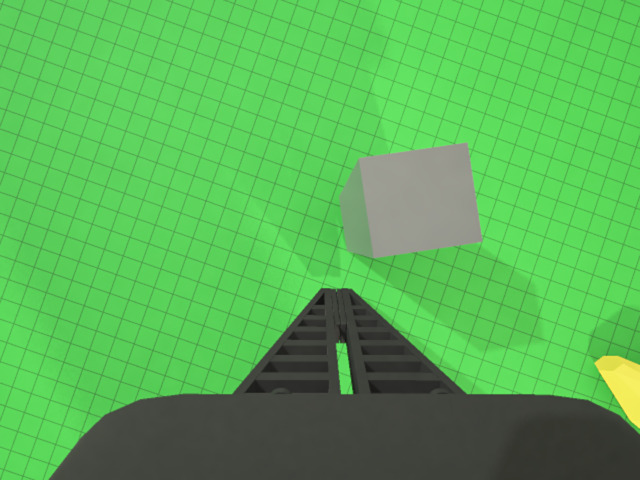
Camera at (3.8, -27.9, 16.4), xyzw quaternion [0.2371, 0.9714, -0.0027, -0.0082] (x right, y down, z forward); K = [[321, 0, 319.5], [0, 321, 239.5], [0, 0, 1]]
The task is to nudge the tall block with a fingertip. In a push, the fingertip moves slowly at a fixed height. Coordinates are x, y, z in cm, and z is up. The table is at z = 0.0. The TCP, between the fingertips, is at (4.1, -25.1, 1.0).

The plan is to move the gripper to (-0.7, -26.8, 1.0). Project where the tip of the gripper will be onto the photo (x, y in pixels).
(408, 220)

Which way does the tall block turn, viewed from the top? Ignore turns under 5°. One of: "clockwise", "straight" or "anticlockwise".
anticlockwise

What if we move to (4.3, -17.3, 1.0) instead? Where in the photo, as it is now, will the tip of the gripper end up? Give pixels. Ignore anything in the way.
(408, 443)

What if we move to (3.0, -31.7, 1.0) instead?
(293, 164)

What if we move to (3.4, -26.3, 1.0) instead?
(338, 267)

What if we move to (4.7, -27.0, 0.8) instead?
(307, 266)
